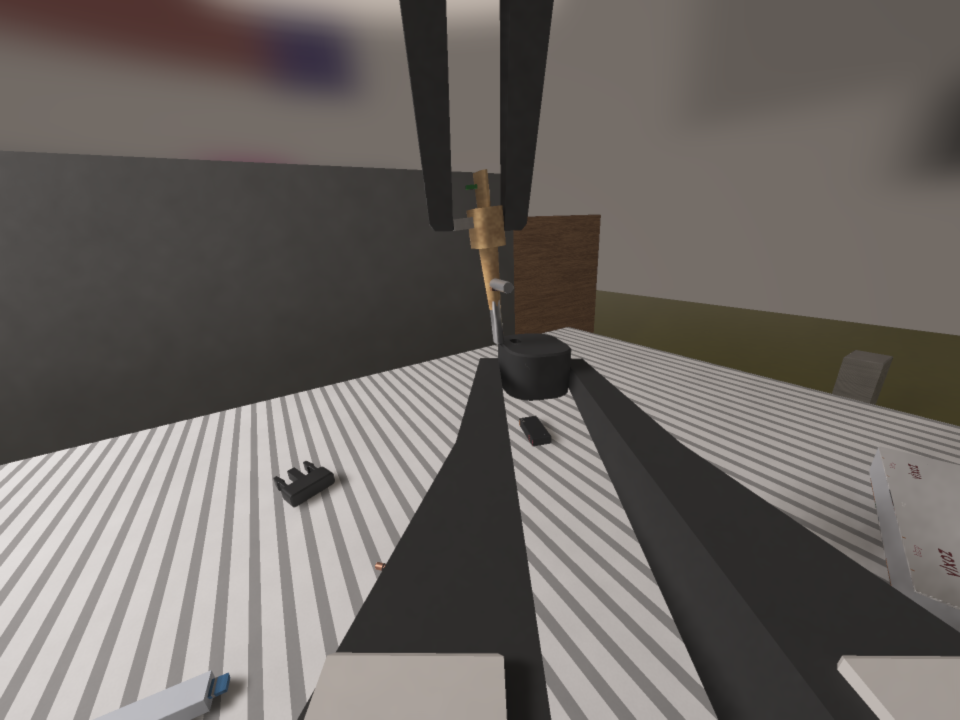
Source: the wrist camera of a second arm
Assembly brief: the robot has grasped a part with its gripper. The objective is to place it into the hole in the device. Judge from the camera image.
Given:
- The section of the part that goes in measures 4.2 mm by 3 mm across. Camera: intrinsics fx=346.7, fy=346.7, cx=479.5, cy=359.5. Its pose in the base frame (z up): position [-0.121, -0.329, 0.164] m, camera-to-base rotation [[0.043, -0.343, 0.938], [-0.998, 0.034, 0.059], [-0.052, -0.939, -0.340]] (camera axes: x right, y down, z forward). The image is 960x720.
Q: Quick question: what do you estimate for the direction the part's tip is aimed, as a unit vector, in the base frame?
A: [0.04, -0.07, -1.00]
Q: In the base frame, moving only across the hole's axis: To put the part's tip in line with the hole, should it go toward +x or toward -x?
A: +x
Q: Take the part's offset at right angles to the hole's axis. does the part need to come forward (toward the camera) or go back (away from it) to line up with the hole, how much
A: back, 2.9 mm
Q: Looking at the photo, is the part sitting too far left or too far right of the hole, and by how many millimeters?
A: Too far left, 5.9 mm
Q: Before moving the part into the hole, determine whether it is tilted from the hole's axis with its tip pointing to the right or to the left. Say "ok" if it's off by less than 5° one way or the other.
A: Right
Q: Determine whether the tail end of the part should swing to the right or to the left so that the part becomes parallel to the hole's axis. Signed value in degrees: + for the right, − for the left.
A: 6
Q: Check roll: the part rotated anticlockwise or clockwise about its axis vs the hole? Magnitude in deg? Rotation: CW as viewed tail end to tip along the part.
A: Can't tell exactly from this view: somewhere between 4° clockwise and 35° anticlockwise. I'd look again from closer, or from another side.
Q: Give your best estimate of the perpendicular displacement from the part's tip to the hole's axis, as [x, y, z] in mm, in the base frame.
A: [2.6, -6.0, -0.3]
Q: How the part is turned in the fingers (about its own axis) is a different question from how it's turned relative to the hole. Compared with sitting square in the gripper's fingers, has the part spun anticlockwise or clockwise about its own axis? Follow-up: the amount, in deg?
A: Hard to tell from this view: somewhere between 13° clockwise and 26° anticlockwise. I'd look again from closer, or from another side.
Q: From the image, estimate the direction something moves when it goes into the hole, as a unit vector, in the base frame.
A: [0.00, 0.04, -1.00]
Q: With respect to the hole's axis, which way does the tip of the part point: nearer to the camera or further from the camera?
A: Further
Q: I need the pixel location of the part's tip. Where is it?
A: (498, 342)
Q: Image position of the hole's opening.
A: (515, 340)
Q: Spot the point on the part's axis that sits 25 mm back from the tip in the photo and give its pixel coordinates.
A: (490, 270)
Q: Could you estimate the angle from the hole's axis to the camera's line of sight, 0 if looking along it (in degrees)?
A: 73
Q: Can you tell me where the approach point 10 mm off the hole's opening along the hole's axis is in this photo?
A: (516, 313)
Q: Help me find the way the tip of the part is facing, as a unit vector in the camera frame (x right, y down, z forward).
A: [0.13, 0.92, 0.37]
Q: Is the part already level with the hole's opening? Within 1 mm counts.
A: Yes
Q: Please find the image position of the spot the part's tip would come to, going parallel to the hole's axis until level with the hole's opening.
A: (498, 342)
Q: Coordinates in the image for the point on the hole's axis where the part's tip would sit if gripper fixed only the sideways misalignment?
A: (515, 340)
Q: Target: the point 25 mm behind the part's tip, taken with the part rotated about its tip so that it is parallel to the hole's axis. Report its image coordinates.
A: (499, 269)
